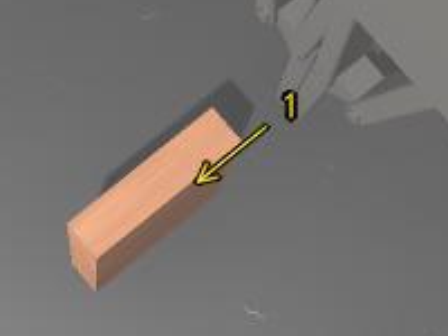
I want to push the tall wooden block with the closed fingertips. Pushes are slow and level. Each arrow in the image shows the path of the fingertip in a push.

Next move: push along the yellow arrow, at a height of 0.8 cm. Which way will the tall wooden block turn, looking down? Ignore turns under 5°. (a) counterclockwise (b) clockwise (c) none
c
